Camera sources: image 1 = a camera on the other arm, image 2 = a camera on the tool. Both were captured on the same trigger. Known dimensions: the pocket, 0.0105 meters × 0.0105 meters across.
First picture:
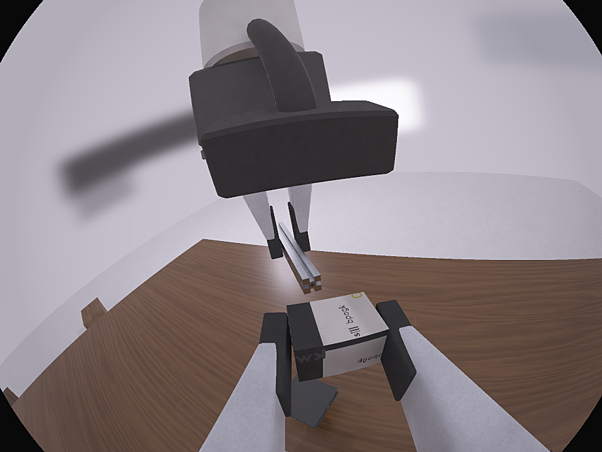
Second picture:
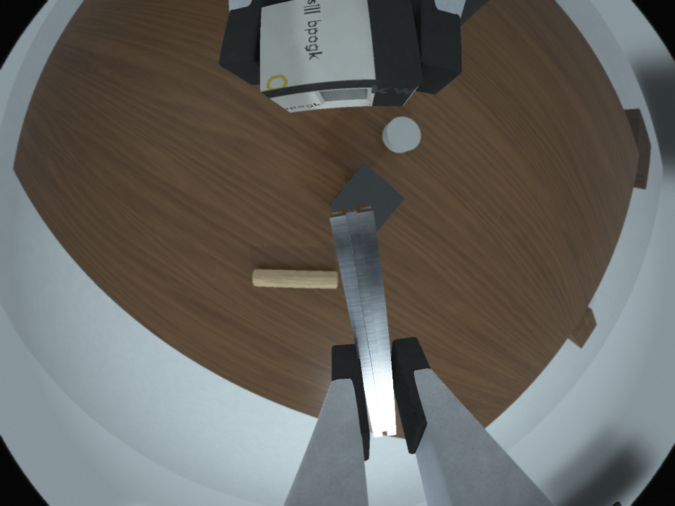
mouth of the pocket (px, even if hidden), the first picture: [325, 315]
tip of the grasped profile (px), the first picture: [312, 284]
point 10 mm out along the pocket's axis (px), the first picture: [319, 301]
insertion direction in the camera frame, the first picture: [0.16, 0.31, -0.94]
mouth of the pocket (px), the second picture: [344, 97]
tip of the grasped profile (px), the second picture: [351, 210]
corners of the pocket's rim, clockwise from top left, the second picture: [318, 92], [368, 89], [367, 101], [324, 104]
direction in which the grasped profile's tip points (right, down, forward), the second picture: [-0.18, -0.93, -0.33]
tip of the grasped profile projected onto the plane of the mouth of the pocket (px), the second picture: [345, 99]
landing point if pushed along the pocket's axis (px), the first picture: [325, 319]
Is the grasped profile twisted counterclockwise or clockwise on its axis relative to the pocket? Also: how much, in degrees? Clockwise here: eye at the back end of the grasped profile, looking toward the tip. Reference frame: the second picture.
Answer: 2° clockwise
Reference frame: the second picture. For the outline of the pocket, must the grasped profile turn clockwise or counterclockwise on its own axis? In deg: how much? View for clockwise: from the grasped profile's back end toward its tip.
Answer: 2° counterclockwise
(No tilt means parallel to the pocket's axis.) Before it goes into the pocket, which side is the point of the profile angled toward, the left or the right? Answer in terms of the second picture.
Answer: It's angled toward the left.
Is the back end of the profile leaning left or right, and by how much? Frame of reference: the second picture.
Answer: Right, 7°
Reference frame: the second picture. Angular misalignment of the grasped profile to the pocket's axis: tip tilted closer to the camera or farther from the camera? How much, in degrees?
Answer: 1° farther
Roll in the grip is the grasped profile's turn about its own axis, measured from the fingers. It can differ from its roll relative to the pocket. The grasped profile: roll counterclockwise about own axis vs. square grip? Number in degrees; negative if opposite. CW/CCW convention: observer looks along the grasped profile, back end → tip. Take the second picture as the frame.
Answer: 4
